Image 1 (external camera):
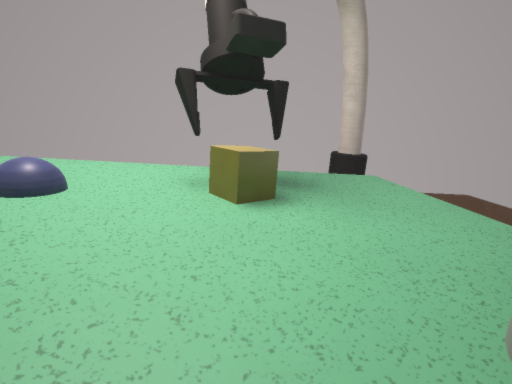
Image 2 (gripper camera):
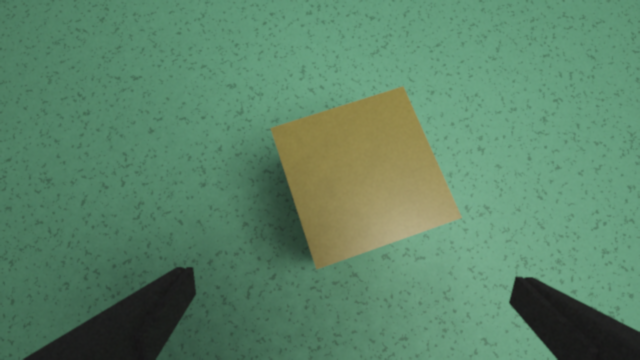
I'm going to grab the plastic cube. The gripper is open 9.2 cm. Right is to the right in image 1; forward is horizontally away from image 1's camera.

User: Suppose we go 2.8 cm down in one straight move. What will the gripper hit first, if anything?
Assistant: Nothing
